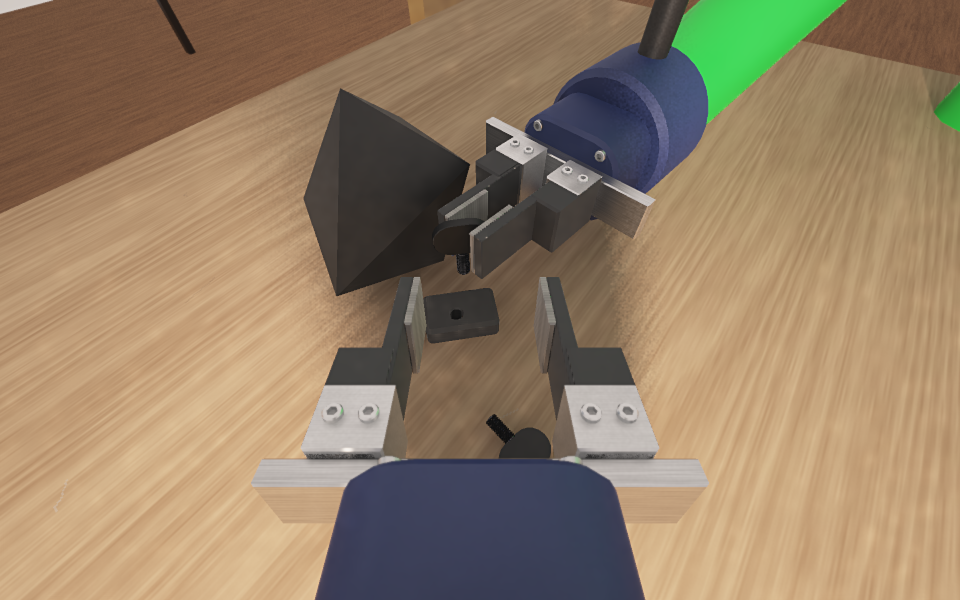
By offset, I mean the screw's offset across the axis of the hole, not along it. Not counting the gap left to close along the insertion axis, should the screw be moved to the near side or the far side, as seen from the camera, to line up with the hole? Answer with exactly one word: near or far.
near
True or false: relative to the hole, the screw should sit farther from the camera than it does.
False
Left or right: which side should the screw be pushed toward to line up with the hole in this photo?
left
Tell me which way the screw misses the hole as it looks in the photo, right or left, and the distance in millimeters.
Right, 5.4 millimeters
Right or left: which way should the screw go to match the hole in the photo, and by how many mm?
Left, 5.4 mm
